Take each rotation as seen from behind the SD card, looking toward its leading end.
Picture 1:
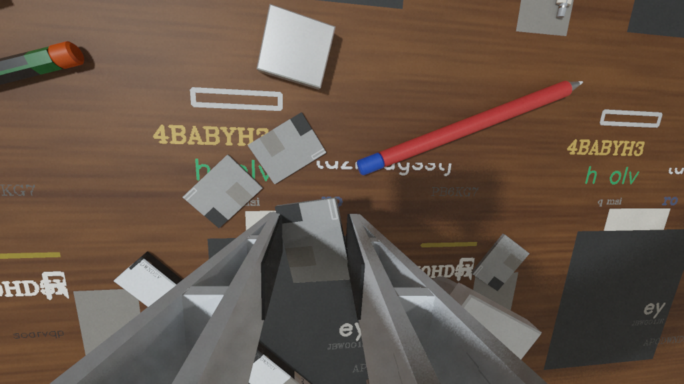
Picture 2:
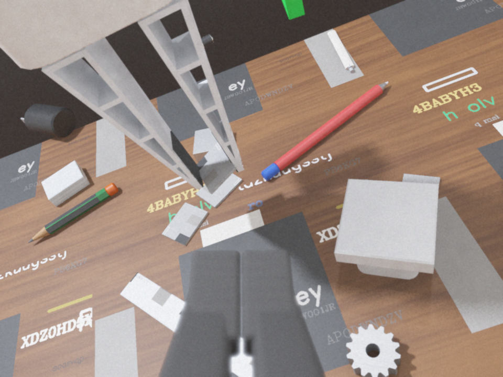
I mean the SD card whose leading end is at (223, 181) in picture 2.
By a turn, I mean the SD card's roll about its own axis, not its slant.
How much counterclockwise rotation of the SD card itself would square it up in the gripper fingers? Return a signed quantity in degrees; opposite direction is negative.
18
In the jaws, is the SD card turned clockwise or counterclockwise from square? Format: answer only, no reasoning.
clockwise
